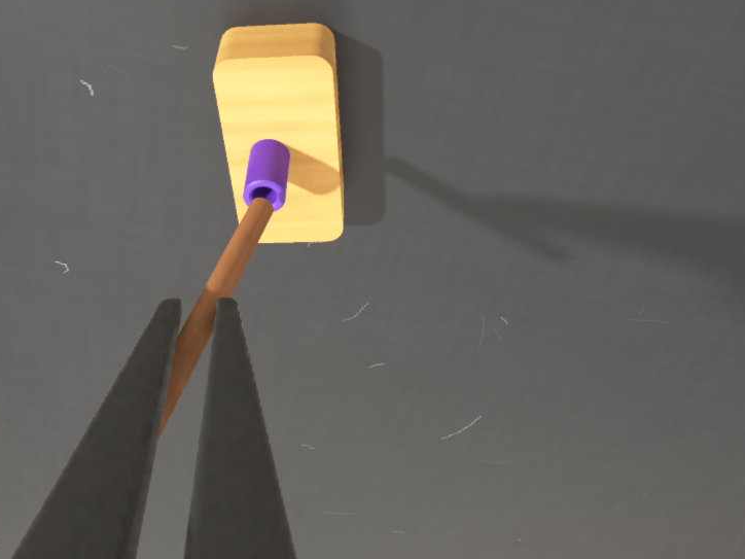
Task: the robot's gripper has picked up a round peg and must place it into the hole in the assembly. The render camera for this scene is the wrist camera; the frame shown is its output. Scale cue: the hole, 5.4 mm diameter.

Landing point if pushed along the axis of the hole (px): (265, 185)
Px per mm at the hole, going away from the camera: 3.6

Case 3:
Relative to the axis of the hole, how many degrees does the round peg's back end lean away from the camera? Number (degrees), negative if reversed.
-3

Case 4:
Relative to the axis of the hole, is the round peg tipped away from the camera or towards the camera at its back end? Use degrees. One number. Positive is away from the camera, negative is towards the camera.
-3
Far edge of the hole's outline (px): (262, 207)
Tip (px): (262, 207)

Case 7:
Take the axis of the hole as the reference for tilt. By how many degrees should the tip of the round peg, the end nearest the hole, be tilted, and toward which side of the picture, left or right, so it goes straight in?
13° to the left
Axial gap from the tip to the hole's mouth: 7.0 mm
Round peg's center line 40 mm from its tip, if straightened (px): (241, 362)

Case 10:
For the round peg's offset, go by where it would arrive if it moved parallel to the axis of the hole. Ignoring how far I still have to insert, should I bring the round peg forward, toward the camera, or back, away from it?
I should bring it back.

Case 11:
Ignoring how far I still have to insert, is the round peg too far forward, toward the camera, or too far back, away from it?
It's too far forward.
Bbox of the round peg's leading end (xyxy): [250, 197, 273, 217]
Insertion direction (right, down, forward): [0.05, -0.69, 0.73]
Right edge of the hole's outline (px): (276, 199)
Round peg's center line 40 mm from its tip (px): (190, 344)
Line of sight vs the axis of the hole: 40 degrees
